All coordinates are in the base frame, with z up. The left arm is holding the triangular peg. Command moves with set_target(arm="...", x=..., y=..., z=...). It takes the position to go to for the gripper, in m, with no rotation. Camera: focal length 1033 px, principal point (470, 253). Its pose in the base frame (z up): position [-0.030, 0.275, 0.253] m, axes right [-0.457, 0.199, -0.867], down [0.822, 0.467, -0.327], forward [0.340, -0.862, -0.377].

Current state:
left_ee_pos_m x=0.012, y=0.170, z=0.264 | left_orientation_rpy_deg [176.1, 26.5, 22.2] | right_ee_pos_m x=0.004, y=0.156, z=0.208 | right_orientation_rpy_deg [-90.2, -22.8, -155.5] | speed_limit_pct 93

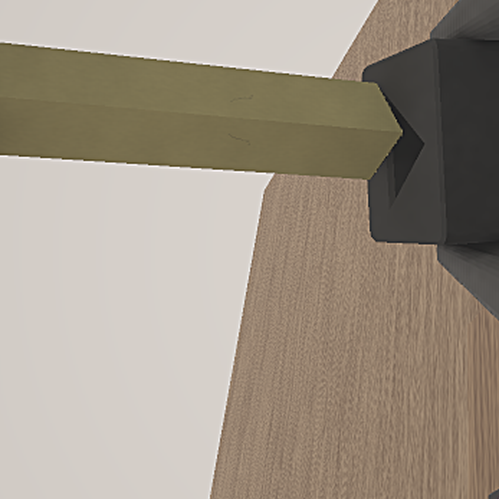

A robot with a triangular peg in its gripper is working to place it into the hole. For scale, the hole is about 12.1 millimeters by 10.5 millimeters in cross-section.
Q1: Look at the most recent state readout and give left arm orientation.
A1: [176.1, 26.5, 22.2]

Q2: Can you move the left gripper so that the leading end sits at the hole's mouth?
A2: set_target(arm="left", x=0.012, y=0.173, z=0.263)
